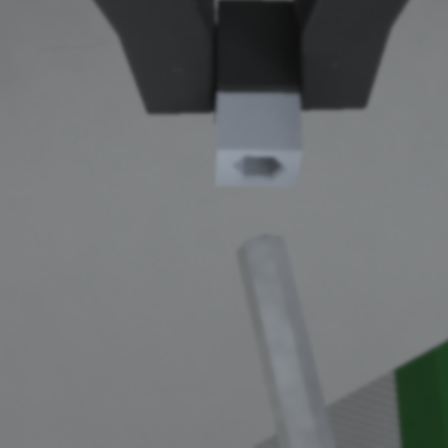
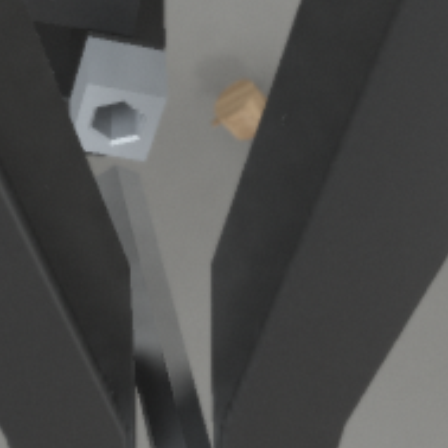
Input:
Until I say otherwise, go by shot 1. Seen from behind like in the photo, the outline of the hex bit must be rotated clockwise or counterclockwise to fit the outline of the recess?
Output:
clockwise

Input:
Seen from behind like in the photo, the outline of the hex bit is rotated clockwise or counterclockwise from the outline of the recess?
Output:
counterclockwise

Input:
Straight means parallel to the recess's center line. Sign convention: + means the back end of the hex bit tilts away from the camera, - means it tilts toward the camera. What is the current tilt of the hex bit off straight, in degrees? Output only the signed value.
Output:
+6

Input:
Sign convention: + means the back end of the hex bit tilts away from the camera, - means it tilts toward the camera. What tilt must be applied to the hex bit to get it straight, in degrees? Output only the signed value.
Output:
-6

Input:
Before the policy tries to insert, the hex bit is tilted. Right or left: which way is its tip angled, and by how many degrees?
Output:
Left, 12 degrees
